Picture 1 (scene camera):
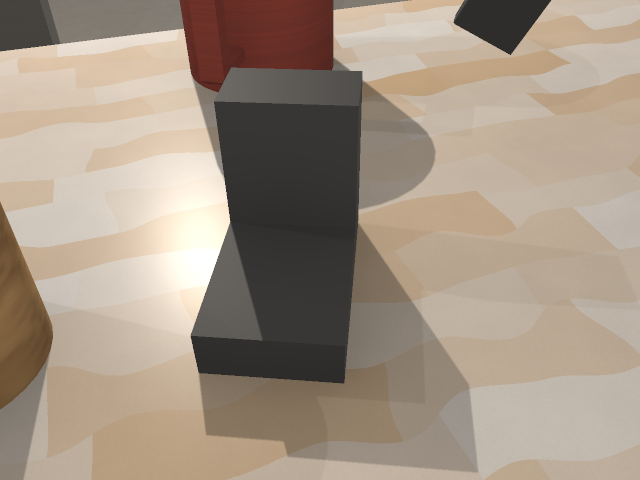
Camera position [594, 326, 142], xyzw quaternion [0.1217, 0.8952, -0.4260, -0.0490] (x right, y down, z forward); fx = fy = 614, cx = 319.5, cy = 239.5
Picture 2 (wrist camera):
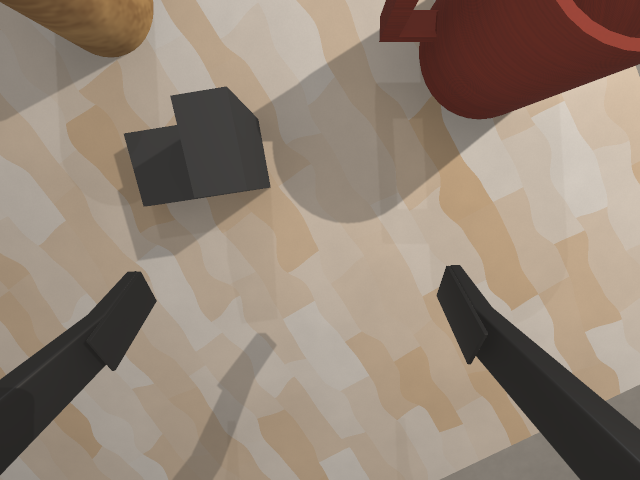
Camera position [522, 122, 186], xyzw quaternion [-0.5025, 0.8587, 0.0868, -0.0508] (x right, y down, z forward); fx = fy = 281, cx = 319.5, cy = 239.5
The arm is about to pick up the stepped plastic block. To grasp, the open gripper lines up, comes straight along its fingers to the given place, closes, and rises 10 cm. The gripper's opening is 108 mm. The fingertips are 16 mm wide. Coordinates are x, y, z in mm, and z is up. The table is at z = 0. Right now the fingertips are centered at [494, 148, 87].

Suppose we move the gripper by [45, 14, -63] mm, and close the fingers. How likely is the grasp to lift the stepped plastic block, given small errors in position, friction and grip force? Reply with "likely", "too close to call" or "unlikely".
likely

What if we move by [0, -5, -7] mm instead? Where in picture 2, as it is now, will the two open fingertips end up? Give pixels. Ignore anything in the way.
[170, 274] and [444, 269]

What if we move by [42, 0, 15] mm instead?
[33, 185] and [402, 178]

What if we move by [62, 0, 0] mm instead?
[39, 134] and [363, 127]

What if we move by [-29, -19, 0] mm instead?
[235, 325] and [518, 320]

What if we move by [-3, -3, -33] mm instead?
[198, 265] and [419, 260]

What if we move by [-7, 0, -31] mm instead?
[197, 275] and [419, 271]

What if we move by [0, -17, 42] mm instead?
[100, 319] and [595, 309]
